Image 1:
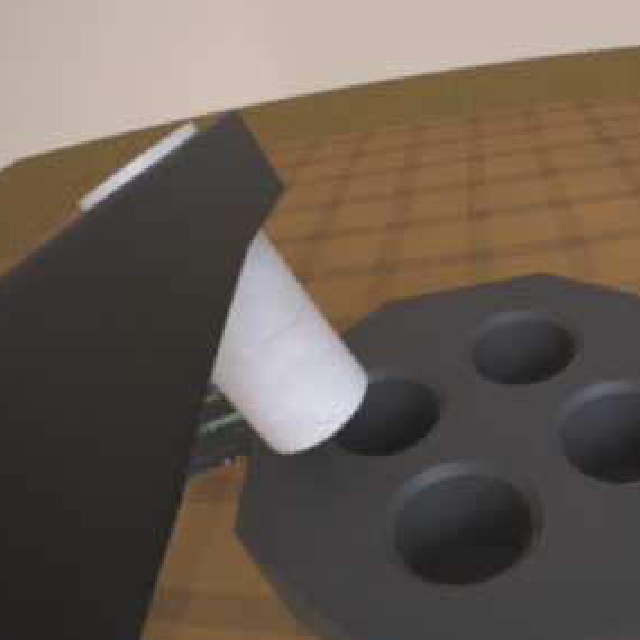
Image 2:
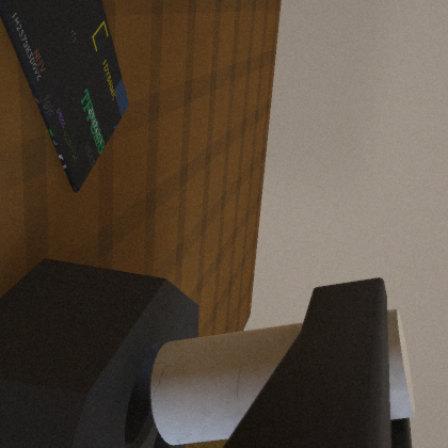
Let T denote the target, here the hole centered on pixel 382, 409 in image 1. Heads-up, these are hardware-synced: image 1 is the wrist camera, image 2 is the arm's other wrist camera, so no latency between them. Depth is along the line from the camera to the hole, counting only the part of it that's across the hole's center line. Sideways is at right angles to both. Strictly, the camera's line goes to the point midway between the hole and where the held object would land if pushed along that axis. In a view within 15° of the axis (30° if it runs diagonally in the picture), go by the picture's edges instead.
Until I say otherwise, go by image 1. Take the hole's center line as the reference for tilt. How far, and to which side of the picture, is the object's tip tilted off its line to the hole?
17° to the right
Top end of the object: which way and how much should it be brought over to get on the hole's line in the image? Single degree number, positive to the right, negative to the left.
17°
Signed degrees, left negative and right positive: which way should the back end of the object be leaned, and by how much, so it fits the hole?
+17°
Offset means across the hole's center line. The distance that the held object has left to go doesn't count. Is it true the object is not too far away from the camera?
Yes
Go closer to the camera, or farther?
Farther.
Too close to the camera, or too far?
Too close.
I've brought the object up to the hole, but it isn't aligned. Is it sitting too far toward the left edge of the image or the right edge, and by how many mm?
The left edge, 13.5 mm
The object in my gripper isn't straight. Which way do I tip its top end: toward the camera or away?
Toward the camera.
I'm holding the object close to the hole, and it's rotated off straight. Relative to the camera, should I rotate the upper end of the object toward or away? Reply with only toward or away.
toward
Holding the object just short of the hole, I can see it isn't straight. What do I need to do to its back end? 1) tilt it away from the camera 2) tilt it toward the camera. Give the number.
2
